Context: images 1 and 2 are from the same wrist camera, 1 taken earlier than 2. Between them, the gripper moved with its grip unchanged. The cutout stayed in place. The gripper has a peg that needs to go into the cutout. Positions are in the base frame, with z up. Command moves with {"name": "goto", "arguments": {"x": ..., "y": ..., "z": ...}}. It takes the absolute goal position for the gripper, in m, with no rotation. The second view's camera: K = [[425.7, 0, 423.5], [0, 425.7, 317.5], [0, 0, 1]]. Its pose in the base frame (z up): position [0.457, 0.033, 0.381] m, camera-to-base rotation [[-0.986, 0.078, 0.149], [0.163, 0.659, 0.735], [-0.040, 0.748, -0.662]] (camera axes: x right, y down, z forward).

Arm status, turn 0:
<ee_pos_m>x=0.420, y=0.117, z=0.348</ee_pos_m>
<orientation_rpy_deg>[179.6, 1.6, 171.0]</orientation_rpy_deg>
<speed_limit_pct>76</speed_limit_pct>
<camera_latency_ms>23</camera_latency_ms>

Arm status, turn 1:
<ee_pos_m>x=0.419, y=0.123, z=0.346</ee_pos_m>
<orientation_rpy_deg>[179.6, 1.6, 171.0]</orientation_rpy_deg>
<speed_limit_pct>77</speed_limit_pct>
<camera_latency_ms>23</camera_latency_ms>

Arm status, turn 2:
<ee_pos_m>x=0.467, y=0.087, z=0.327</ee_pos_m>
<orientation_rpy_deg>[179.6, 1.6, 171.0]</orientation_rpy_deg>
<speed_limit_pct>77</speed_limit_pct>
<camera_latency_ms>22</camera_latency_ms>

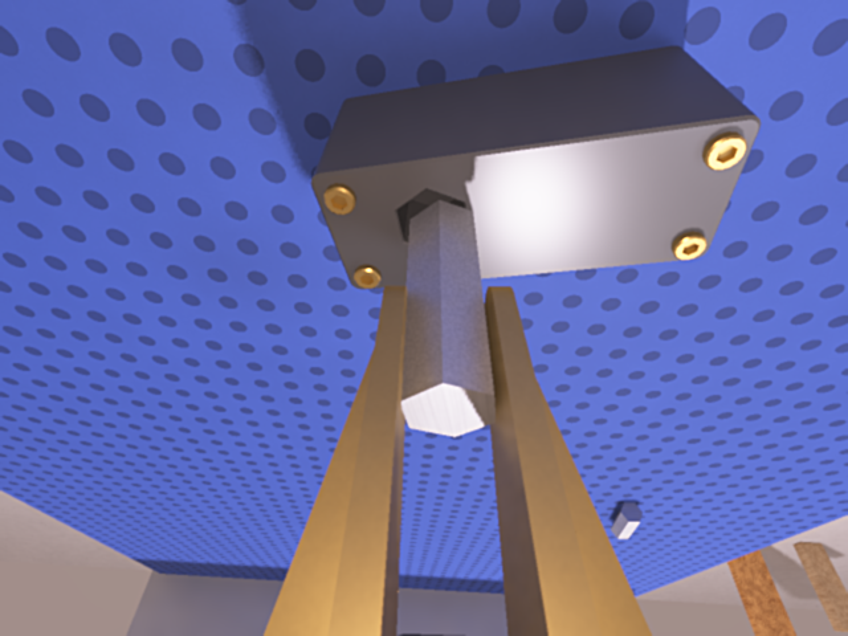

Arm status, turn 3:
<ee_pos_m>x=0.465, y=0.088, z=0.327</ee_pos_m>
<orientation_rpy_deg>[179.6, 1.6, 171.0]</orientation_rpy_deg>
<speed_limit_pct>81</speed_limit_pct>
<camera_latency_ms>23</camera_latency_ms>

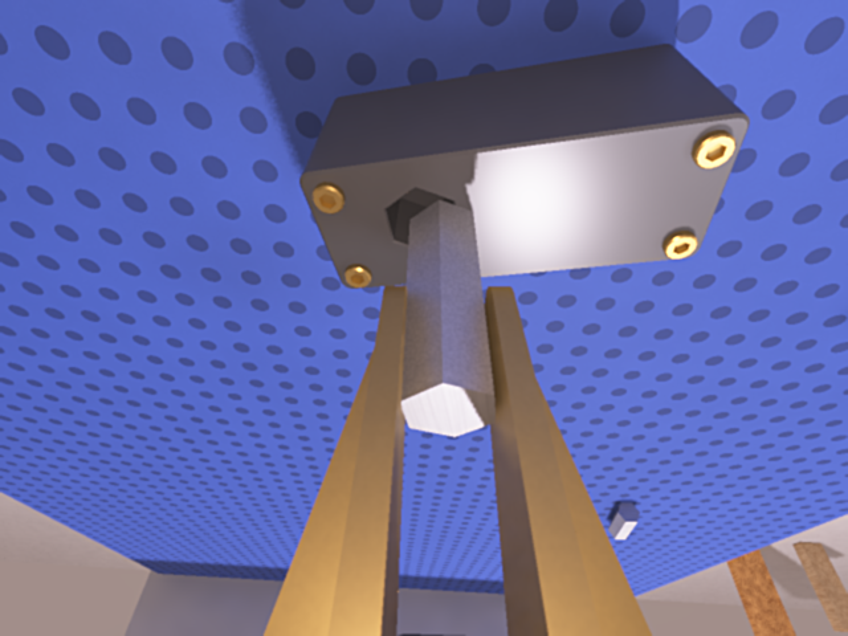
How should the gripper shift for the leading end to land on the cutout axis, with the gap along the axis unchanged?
{"name": "goto", "arguments": {"x": 0.469, "y": 0.086, "z": 0.327}}
